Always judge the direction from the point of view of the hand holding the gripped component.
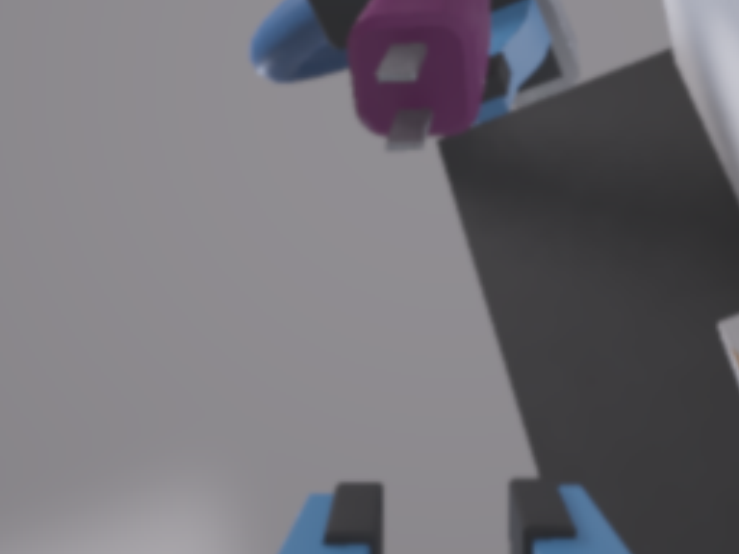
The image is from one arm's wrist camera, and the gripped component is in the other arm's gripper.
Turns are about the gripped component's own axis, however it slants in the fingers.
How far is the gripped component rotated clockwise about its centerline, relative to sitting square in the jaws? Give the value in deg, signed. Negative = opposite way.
-19
